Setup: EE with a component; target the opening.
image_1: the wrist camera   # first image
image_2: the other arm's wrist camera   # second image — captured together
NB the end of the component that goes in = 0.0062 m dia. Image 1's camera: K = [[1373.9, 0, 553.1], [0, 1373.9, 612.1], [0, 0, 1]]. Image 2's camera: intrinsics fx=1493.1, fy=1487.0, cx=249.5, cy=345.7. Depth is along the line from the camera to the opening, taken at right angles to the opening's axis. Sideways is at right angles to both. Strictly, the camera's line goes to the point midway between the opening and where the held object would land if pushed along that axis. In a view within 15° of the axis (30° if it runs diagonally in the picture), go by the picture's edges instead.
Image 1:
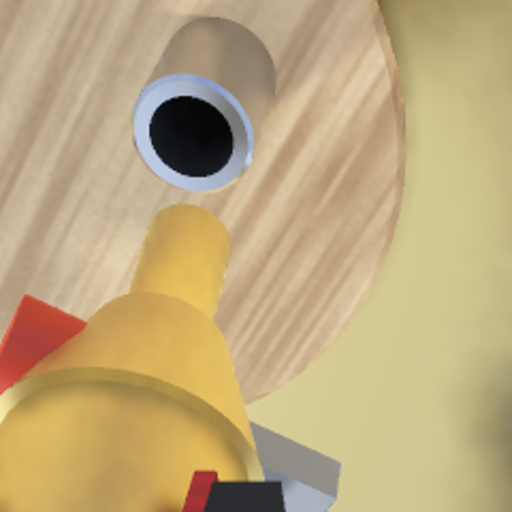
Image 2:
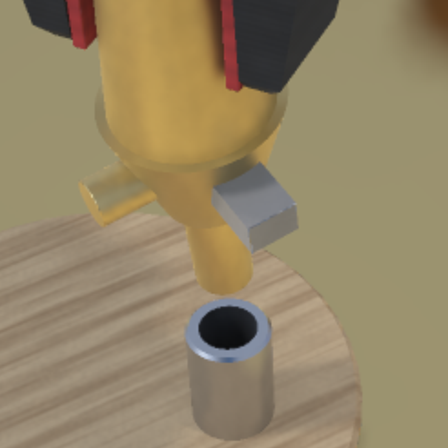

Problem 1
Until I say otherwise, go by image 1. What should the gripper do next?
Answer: Tilt the component's rear end 3.8 deg left and 7.6 deg closer to the camera, pivoting on its tip. Shift the component 3 mm left and 2 mm closer to the camera. Then push it straight in.
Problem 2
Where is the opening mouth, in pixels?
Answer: (191, 137)
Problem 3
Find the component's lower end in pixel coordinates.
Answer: (190, 237)
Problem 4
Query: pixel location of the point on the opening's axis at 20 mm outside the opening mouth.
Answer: (140, 248)
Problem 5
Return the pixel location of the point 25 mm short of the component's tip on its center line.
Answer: (127, 463)
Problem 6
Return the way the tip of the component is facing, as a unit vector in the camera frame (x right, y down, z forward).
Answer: [-0.01, -0.76, 0.65]
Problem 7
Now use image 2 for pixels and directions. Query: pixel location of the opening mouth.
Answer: (228, 327)
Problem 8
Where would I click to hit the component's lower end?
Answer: (224, 272)
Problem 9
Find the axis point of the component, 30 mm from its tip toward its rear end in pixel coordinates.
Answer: (185, 70)
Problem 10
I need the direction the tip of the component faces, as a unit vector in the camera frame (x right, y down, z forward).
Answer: [0.10, 0.56, 0.82]
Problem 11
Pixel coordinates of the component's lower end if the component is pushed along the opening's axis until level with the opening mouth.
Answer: (229, 349)
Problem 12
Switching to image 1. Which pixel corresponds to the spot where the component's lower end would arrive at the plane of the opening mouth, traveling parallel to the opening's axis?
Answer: (217, 172)
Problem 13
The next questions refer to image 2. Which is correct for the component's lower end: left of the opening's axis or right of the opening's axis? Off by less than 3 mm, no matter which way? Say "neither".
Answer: neither
